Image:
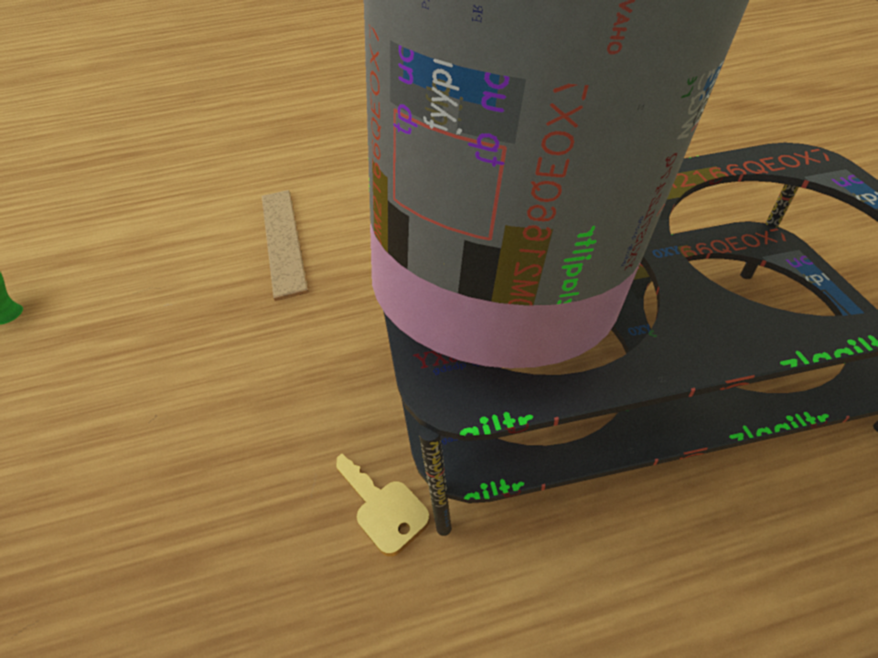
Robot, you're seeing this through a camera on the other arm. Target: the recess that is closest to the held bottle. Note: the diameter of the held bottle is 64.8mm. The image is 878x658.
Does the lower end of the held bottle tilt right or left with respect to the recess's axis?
left
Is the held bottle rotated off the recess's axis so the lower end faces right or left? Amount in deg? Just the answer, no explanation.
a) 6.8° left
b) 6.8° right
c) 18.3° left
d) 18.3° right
a
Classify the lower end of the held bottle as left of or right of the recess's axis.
left
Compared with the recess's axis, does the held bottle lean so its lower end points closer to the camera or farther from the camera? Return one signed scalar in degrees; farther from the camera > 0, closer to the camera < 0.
-5.4
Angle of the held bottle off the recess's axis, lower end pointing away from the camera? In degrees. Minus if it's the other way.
-5.4
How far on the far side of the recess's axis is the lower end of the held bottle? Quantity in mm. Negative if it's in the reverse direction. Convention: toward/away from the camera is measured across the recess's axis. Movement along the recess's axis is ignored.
-10.1
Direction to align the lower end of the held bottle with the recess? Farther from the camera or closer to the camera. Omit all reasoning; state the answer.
farther
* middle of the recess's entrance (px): [538, 282]
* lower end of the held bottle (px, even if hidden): [494, 281]
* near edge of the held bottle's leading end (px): [486, 365]
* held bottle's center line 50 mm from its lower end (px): [529, 87]
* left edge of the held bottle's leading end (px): [382, 265]
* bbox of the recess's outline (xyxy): [424, 213, 659, 373]
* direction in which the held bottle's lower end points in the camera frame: [-0.07, 0.71, 0.70]
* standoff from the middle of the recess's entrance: 8.9 mm
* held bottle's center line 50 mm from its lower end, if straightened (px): [498, 94]
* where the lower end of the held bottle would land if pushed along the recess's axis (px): [493, 304]
